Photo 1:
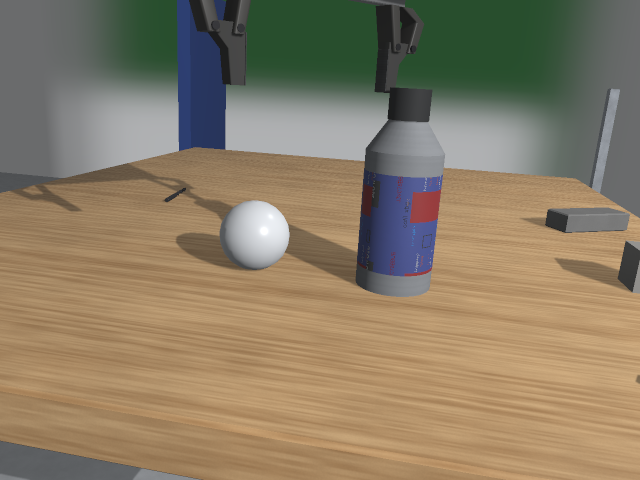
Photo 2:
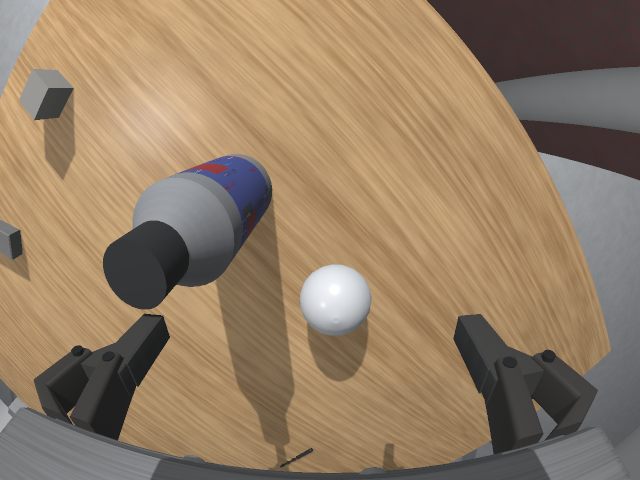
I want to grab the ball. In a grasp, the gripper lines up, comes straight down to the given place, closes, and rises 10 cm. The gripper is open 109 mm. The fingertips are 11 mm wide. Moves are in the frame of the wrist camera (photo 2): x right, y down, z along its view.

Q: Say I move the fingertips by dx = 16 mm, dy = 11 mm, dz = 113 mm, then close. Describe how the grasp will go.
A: It's held firmly, and lifts cleanly.

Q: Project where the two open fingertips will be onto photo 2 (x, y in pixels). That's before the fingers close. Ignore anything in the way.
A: [259, 301] and [411, 299]
